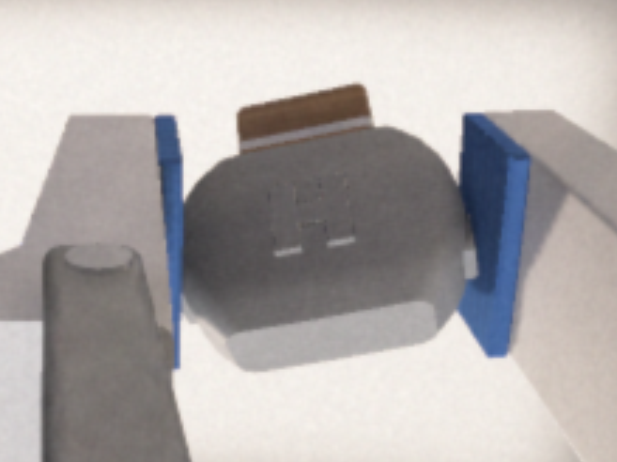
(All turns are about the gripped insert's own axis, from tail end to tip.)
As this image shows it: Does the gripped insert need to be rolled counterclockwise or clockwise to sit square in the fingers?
clockwise
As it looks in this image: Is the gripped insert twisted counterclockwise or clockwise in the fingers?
counterclockwise
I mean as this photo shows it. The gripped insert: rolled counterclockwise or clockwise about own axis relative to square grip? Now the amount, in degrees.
18° counterclockwise
